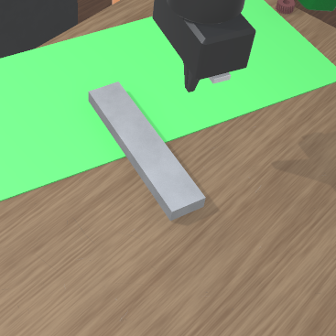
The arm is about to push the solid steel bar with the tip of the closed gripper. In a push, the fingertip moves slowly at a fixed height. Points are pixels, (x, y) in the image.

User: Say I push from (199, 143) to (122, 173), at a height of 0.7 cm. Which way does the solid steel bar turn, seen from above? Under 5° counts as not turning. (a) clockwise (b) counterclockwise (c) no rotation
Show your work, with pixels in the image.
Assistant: In the image, it goes mostly left.
The center of mass is at (142, 145).
The push's line passes below the center of mass.
Pushing left, below the center of mass, turns it clockwise.
Answer: a
